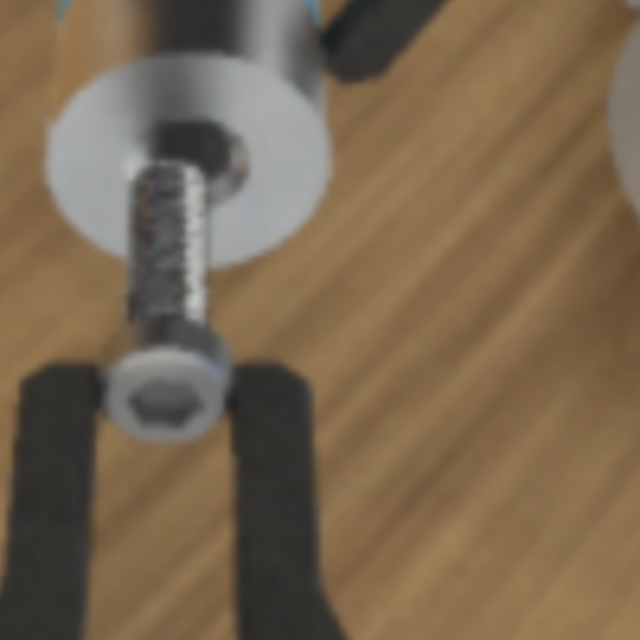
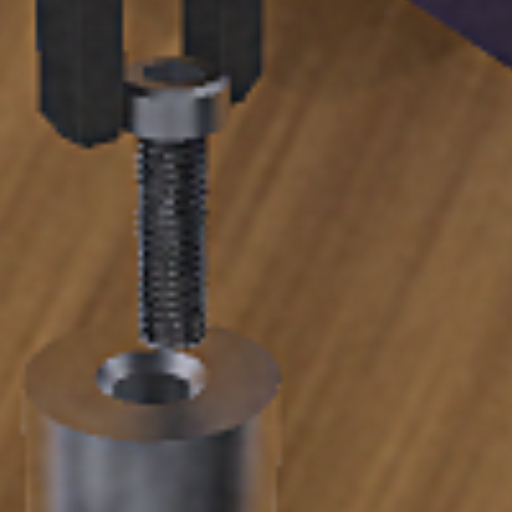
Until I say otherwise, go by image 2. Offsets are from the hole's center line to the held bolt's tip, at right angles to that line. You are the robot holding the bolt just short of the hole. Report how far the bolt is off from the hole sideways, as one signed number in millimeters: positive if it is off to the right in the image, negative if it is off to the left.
+1.4 mm
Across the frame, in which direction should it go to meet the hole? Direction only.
left
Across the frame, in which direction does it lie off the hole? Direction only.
right
